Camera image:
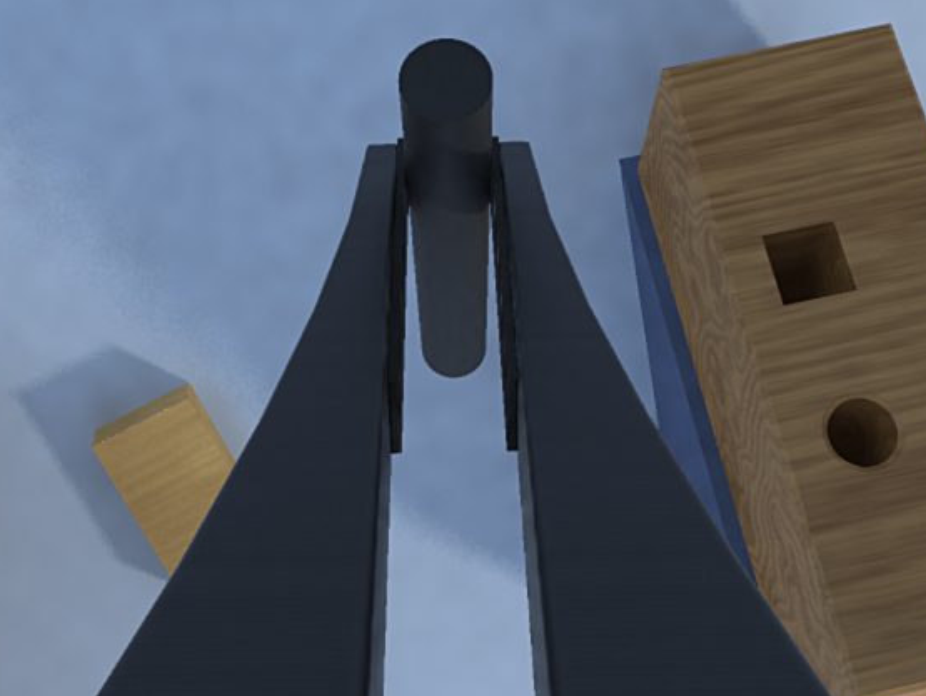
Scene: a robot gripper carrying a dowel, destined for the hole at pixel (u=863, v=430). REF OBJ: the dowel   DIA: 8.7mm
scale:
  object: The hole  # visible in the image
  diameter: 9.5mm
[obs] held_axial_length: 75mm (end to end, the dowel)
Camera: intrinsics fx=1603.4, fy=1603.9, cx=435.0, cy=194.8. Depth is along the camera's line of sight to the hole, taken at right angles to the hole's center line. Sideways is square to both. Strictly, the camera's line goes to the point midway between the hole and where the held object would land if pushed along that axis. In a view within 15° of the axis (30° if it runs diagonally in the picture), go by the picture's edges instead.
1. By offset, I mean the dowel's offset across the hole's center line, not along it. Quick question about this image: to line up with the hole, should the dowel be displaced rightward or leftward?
It should be displaced rightward.
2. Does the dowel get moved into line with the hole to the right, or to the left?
right
